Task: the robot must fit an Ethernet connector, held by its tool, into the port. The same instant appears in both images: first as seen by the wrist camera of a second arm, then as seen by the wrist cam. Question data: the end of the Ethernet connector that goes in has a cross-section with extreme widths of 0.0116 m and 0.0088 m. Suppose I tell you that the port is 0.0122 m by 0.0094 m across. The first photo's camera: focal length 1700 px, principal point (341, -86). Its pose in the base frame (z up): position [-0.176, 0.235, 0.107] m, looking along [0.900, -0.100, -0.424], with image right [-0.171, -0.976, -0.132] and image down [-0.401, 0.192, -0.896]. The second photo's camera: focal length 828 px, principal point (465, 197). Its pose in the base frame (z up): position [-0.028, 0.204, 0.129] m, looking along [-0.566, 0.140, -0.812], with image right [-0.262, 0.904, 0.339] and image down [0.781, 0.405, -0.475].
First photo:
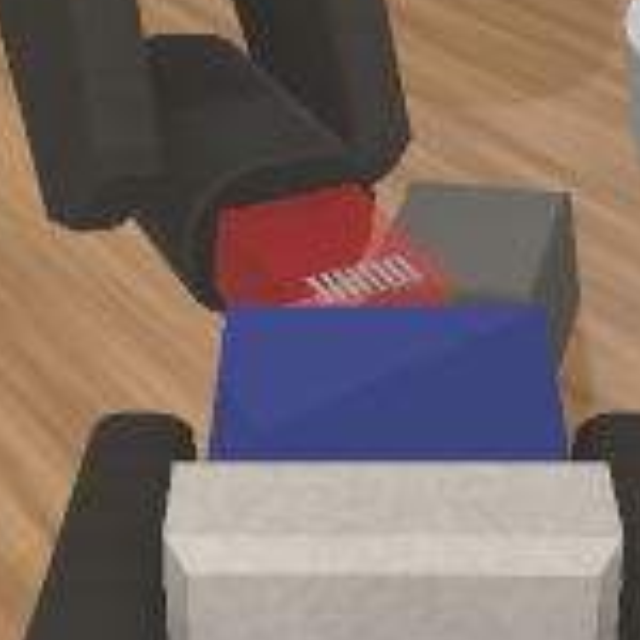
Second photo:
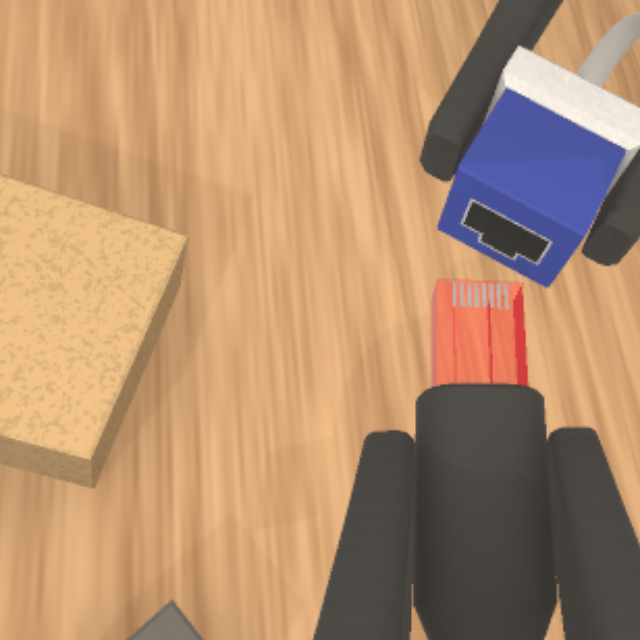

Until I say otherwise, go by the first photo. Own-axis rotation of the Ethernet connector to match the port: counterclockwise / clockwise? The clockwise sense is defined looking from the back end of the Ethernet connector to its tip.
Clockwise
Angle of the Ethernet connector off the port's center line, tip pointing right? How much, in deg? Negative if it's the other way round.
28
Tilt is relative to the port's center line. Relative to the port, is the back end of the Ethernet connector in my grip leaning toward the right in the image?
No
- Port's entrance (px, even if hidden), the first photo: (383, 428)
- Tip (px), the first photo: (378, 336)
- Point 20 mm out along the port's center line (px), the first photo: (378, 260)
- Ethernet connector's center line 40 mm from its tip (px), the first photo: (163, 102)
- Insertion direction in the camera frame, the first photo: [-0.01, 0.35, -0.94]
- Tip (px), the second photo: (476, 289)
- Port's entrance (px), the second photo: (505, 232)
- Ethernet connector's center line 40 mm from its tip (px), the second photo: (485, 614)
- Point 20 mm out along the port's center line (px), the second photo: (442, 348)
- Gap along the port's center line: 10.1 mm
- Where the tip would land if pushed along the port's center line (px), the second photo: (506, 233)
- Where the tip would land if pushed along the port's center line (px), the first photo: (380, 428)
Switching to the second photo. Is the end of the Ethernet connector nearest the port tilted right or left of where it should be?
left
